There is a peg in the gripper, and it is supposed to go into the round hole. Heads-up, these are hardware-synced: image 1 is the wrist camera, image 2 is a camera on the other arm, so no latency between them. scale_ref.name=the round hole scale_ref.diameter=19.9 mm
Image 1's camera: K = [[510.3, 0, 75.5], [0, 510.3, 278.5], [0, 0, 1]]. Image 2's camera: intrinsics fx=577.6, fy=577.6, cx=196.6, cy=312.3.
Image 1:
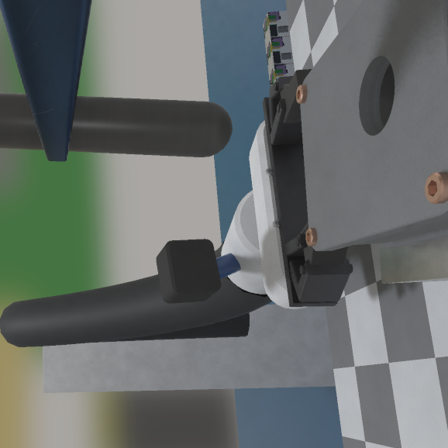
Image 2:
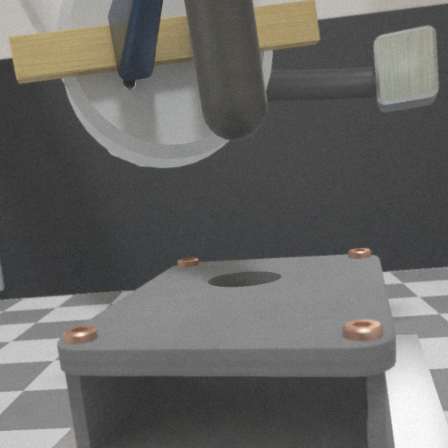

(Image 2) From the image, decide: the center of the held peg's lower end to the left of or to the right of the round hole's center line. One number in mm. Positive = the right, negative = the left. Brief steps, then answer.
Leading end at (239, 139), round hole at (244, 278)
Gap along the axis ≈ 35.8 mm
Pushed straight in, it lands at (250, 285)
Its miss has a component of 5.7 px to the right
Scale that way ≈ 3.83 px/mm
Offset = 5.7 / 3.83 = 1.5 mm
Final answer: 1.5
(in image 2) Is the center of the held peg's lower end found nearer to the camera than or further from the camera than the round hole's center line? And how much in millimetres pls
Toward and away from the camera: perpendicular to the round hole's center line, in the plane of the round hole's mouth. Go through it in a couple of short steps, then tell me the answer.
Image 2: leading end at (239, 139), round hole at (244, 278)
Image 1: leading end at (230, 131), round hole at (375, 96)
Let g be the gap along the axis, d the offset away from image 2's camera, and s the offset to the right in image 2
s ≈ 1.5 mm
In image 2 it looks 33.3 mm out along the axis: 0.98 g + 0.2 d = 33.3
In image 1 it looks 35.7 mm out along the axis: 0.92 g - 0.34 d - 0.21 s = 35.7
Solving: g = 35.8 mm, d = -9.0 mm
Final answer: Nearer, 9.0 mm
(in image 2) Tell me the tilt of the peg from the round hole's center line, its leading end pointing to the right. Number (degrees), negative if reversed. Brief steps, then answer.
Leading end at (239, 139)
30 mm back along its center line: (219, 7)
If it were straight, that would be at (229, 1)
The difference has a component of 10.6 px to the left
At about 4.39 px/mm, that's 10.6 / 4.39 = 2.4 mm
Its back end leans asin(2.4 / 30) = 5° that way, so its leading end points to the right
Final answer: 5
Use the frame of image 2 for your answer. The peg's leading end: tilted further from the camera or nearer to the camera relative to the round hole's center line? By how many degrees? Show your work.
If it were straight, the peg would be seen about 92° from end-on
It's seen about 98° from end-on
Its back end leans 98 - 92 = 6° further from the camera, so its leading end points nearer to the camera
Final answer: Nearer, 6°
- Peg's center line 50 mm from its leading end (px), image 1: (58, 123)
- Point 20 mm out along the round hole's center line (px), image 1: (296, 103)
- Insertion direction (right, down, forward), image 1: [0.99, -0.05, -0.11]
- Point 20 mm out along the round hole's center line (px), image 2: (238, 203)
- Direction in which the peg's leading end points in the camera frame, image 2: [0.17, 0.98, 0.14]
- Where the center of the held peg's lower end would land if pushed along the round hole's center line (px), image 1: (361, 120)
